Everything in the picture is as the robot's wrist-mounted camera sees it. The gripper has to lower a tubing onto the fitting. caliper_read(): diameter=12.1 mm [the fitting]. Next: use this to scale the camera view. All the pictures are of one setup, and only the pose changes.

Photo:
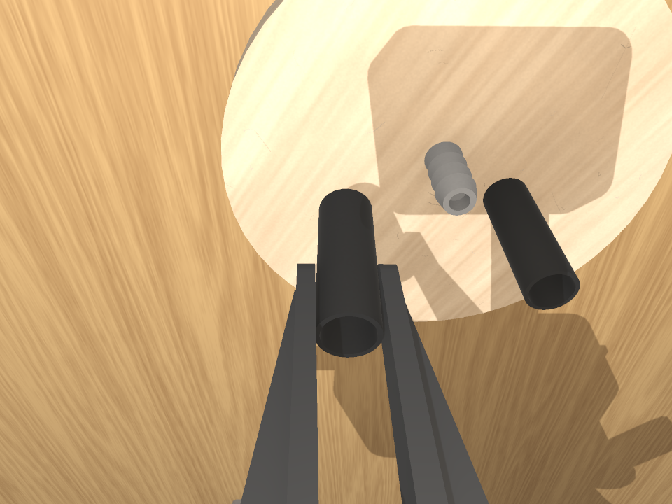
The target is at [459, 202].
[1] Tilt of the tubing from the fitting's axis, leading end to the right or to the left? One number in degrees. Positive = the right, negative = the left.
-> 2.2
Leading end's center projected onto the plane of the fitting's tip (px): [345, 206]
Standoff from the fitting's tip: 2 mm

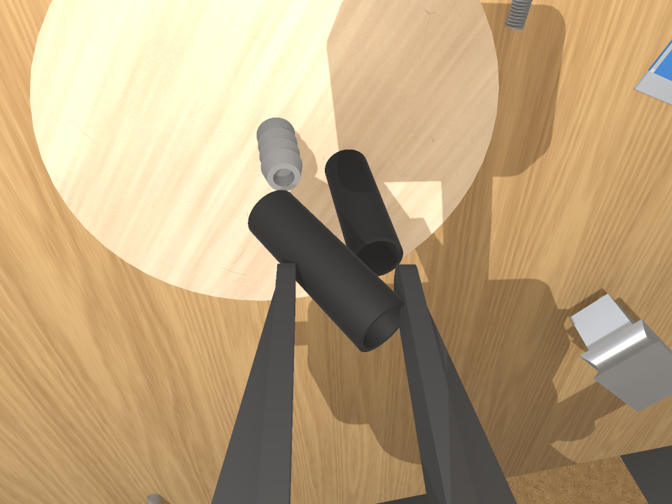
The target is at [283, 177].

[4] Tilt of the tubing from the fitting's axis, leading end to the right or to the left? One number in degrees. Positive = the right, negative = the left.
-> -27.7
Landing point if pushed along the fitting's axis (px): [267, 185]
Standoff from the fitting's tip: 13 mm

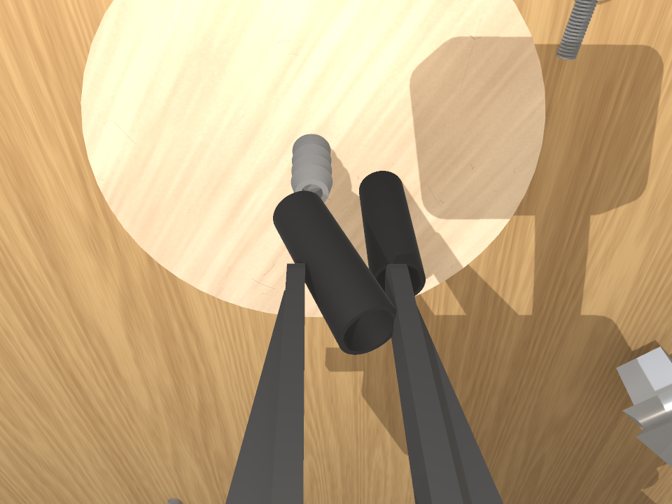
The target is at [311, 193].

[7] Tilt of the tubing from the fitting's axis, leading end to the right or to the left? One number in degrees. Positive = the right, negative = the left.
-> -20.9
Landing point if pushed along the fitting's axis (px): [298, 200]
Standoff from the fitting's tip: 6 mm
